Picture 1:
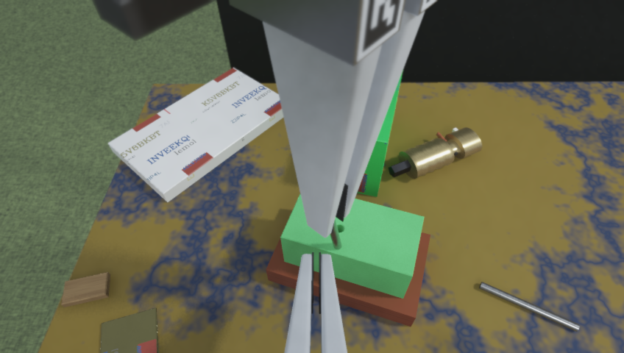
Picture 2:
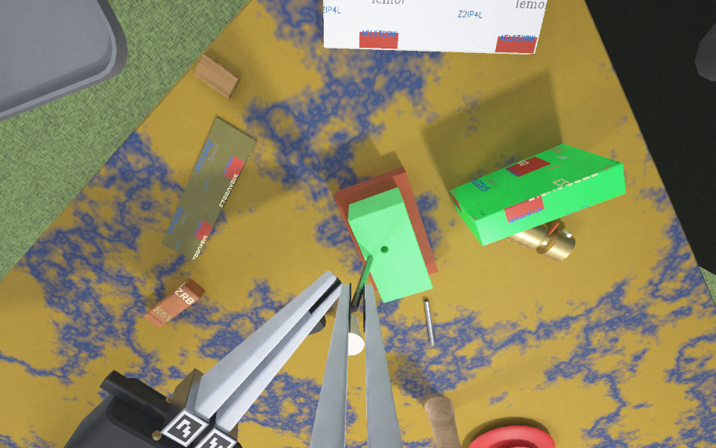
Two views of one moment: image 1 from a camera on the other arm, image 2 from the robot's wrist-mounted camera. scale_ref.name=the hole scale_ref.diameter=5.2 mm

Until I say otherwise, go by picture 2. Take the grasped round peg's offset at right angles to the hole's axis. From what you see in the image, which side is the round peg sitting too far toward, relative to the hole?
The left
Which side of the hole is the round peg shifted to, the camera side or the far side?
The far side, 5.1 mm.
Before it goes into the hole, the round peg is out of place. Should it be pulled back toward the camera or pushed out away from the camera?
Pulled back
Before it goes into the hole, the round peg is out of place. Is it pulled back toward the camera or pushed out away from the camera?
Pushed out
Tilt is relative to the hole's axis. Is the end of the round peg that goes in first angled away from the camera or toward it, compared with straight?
away
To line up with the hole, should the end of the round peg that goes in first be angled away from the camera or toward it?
toward
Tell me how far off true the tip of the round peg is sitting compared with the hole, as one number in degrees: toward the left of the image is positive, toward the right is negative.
-11°
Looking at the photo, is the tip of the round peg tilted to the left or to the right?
To the right.
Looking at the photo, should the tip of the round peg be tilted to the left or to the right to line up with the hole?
To the left.
